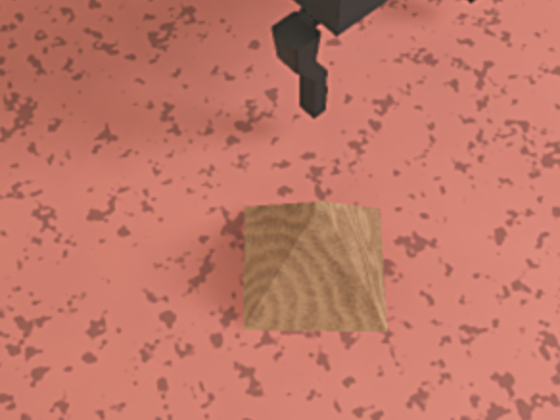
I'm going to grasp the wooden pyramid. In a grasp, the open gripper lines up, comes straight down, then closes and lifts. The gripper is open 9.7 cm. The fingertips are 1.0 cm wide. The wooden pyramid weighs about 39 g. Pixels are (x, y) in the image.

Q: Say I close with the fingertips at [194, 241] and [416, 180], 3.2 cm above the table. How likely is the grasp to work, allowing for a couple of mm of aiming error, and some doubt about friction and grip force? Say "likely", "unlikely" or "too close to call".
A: too close to call
